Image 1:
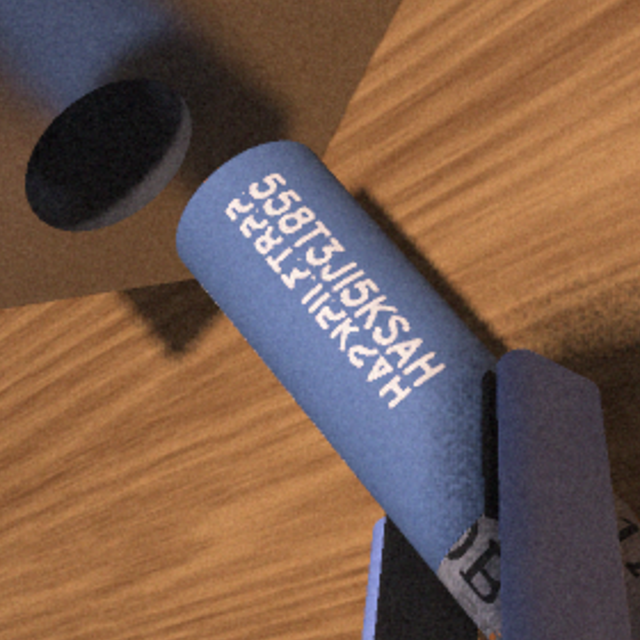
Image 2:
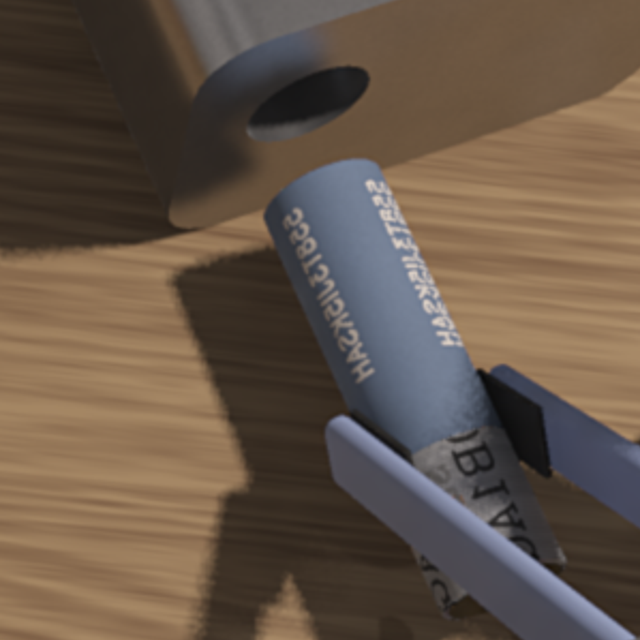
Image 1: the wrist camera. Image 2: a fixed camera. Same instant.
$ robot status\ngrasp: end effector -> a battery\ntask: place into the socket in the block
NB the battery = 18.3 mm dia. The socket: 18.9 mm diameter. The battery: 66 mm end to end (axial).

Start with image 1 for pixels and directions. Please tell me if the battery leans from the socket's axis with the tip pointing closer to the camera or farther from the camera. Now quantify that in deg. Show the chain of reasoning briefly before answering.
Tip at [248, 207]
30 mm back along its center line: [420, 409]
If it were straight, that would be at [428, 404]
The difference has a component of 1.3 px closer to the camera
At about 3.13 px/mm, that's 1.3 / 3.13 = 0.4 mm
Its rear end leans asin(0.4 / 30) = 1° that way, so its tip points farther from the camera
So: 1 degree farther
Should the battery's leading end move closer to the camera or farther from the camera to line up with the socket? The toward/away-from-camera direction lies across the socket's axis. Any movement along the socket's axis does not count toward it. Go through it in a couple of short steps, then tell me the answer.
Image 1: tip at [248, 207], socket at [112, 158]
Image 2: tip at [320, 193], socket at [308, 104]
Let g be the gap along the axis, d the offset away from image 1's camera, and s the offset to the right in image 1
s ≈ 7.2 mm
In image 1 it looks 12.2 mm out along the axis: 0.79 g + 0.61 d - 0.02 s = 12.2
In image 2 it looks -3.9 mm across the axis (right is positive): -0.85 d + 0.52 s = -3.9
Solving: g = 8.7 mm, d = 9.0 mm
So: closer
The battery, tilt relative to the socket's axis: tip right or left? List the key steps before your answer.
Tip at [248, 207]
30 mm back along its center line: [420, 409]
If it were straight, that would be at [428, 404]
The difference has a component of 9.7 px left
At about 9.94 px/mm, that's 9.7 / 9.94 = 1.0 mm
Its rear end leans asin(1.0 / 30) = 2° that way, so its tip points right
So: right
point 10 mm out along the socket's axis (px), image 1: [170, 224]
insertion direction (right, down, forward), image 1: [-0.65, -0.72, 0.23]
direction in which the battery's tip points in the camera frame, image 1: [-0.63, -0.74, 0.24]
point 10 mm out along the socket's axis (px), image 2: [336, 163]
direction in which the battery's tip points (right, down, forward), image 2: [-0.34, -0.87, 0.35]
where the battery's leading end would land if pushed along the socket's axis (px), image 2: [296, 142]
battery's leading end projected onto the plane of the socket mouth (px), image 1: [200, 154]
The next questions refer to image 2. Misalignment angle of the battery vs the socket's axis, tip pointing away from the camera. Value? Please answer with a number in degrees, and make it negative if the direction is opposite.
2
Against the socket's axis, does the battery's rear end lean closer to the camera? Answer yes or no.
yes
